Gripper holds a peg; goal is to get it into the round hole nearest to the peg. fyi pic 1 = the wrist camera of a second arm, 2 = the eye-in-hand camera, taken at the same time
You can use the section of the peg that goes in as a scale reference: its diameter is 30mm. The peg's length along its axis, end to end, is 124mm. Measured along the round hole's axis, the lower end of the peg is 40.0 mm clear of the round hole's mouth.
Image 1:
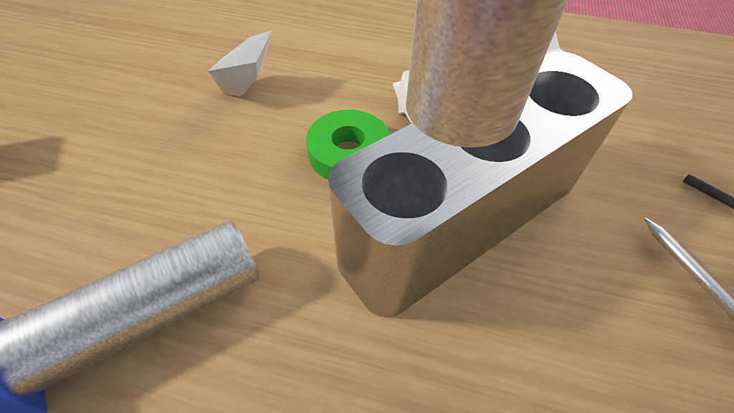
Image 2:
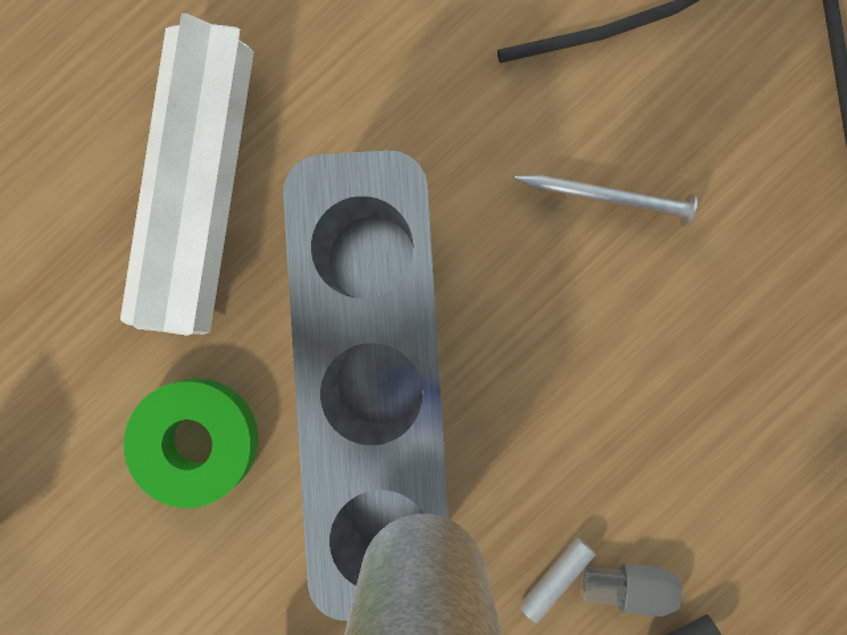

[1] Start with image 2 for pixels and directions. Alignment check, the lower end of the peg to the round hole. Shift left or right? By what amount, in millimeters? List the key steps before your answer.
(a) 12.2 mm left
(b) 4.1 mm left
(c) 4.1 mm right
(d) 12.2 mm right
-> Tip at (423, 573), round hole at (380, 541)
Gap along the axis ≈ 40.0 mm
Pushed straight in, it lands at (423, 523)
Its miss has a component of 40.5 px right
Scale that way ≈ 3.32 px/mm
Offset = 40.5 / 3.32 = 12.2 mm
Final answer: a
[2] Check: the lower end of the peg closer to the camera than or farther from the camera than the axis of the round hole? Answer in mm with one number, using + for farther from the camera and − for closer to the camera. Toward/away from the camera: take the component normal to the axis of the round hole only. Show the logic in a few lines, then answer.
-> Image 2: tip at (423, 573), round hole at (380, 541)
Image 1: tip at (460, 111), round hole at (404, 183)
Let g be the gap along the axis, d the offset away from image 2's camera, and s the offset to the right in image 2
s ≈ 12.2 mm
In image 2 it looks 5.5 mm out along the axis: 0.32 g + 0.94 d - 0.08 s = 5.5
In image 1 it looks 21.1 mm out along the axis: 0.64 g - 0.45 d - 0.62 s = 21.1
Solving: g = 40.0 mm, d = -6.7 mm
Final answer: -6.7
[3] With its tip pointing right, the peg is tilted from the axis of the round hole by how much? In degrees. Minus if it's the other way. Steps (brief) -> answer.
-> Tip at (423, 573)
30 mm back along its center line: (423, 631)
If it were straight, that would be at (423, 631)
The difference has a component of 0.0 px left
At about 5.07 px/mm, that's 0.0 / 5.07 = 0.0 mm
Its back end leans asin(0.0 / 30) = 0° that way
Final answer: 0
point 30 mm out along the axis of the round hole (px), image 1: (412, 119)
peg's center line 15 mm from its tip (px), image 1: (472, 62)
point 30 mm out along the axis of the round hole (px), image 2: (373, 580)
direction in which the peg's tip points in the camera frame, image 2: [0.00, 0.00, 1.00]
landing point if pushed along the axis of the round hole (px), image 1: (438, 200)
